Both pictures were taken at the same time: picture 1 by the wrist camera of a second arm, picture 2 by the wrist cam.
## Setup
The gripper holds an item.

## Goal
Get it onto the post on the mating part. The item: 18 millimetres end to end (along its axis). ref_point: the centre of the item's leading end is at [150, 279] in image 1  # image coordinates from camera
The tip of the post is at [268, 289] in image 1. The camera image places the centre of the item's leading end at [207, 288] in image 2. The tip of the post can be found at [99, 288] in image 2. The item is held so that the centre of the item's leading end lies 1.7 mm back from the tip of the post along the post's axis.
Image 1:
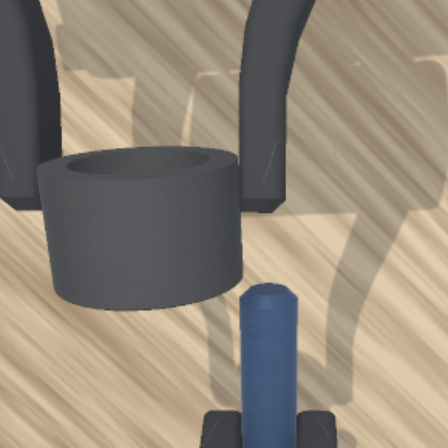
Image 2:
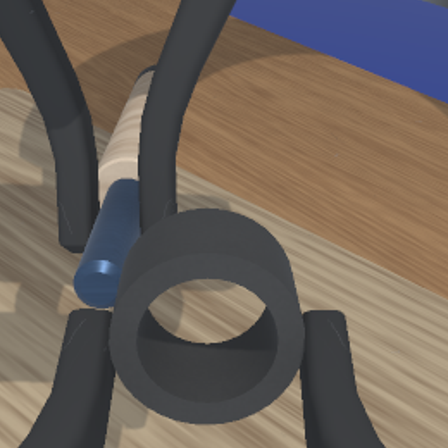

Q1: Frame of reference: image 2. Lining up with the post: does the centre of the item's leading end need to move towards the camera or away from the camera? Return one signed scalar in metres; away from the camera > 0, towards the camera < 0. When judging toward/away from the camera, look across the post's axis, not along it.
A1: 0.0045
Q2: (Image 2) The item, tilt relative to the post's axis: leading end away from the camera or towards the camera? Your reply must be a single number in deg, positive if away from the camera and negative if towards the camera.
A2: 0.4
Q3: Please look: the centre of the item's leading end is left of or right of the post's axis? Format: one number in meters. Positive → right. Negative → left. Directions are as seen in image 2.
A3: 0.0178
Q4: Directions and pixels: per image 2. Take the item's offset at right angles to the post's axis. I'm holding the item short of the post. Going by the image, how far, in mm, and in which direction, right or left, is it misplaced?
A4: 17.8 mm, right
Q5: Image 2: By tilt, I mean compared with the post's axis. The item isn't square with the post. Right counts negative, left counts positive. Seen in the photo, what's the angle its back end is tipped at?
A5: -1.6°
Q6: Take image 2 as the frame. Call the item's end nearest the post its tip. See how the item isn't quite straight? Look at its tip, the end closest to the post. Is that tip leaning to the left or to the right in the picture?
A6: Left
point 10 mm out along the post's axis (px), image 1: [268, 226]
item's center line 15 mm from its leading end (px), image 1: [141, 183]
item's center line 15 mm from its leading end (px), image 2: [207, 332]
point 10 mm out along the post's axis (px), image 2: [90, 316]
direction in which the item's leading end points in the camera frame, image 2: [-0.04, -0.39, 0.92]
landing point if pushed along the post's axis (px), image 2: [207, 284]
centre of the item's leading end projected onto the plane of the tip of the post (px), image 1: [151, 289]
